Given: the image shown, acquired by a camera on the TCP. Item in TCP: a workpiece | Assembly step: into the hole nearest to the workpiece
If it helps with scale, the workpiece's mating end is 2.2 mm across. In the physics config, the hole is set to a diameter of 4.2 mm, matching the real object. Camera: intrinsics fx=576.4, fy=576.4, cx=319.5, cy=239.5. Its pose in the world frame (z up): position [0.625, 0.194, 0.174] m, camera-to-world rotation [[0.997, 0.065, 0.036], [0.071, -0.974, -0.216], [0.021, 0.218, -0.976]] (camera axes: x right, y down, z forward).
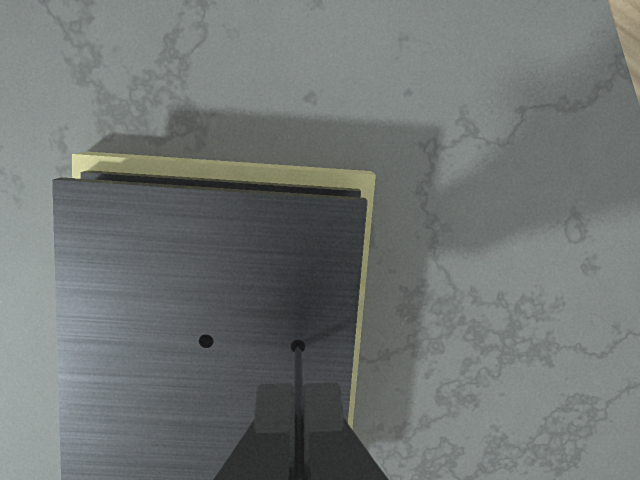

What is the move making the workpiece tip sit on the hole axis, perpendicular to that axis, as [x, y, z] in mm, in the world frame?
[0.0, 0.0, 0.0]
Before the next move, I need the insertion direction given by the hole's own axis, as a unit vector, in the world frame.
[0.00, 0.00, -1.00]
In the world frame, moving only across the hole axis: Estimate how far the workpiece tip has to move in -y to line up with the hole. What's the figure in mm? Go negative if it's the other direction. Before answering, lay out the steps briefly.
Move right ≈ 0.0 mm, along [1.00, 0.02, 0.00]
Move away from the camera ≈ 0.0 mm, along [0.02, -1.00, 0.00]
y: 0.0 × 0.02 + 0.0 × -1.0 = 0.0 mm
=> 0.0
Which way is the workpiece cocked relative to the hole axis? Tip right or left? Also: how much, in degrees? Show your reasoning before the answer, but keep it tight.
Tip at [297, 346]
50 mm back along its center line: [299, 472]
If it were straight, that would be at [293, 448]
The difference has a component of 6.7 px right
At about 5.09 px/mm, that's 6.7 / 5.09 = 1.3 mm
Its rear end leans asin(1.3 / 50) = 1° that way, so its tip points left
=> 1 degree left
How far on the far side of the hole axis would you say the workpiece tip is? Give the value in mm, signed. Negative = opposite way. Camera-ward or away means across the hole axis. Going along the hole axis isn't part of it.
0.0
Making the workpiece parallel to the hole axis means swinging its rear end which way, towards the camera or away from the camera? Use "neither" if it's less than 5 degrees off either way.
Towards
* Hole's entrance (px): [298, 346]
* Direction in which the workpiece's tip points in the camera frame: [-0.04, -0.32, 0.95]
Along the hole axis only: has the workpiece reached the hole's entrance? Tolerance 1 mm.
Yes
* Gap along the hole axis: 0.2 mm
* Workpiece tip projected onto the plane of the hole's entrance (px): [298, 346]
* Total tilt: 6 degrees
